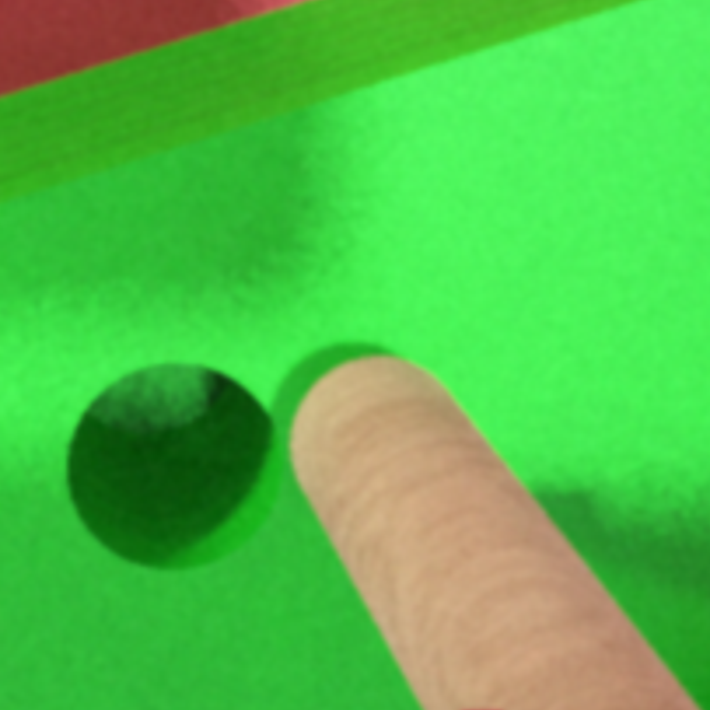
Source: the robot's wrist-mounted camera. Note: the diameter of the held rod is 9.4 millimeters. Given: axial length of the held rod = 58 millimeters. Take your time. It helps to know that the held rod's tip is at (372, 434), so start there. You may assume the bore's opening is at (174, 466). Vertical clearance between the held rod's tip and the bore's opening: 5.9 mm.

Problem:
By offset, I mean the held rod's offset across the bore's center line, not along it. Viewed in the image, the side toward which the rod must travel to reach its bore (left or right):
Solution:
Left
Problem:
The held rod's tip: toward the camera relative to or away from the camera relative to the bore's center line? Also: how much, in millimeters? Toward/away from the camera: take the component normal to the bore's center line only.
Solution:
toward, 0.5 mm
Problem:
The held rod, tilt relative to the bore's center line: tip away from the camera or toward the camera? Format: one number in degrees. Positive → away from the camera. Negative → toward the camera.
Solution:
1
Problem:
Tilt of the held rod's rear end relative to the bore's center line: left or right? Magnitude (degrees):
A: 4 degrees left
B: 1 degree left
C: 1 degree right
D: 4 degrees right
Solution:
D
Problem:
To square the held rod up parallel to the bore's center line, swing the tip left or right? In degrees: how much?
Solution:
right, 4 degrees
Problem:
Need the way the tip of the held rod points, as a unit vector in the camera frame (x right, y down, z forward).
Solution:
[-0.11, -0.12, 0.99]
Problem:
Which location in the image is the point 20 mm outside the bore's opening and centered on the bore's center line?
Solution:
(205, 609)
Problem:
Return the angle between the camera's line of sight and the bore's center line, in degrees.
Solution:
21 degrees
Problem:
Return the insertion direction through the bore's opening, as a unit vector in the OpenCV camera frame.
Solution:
[-0.05, -0.15, 0.99]
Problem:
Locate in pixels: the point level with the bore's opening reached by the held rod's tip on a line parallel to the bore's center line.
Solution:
(357, 399)
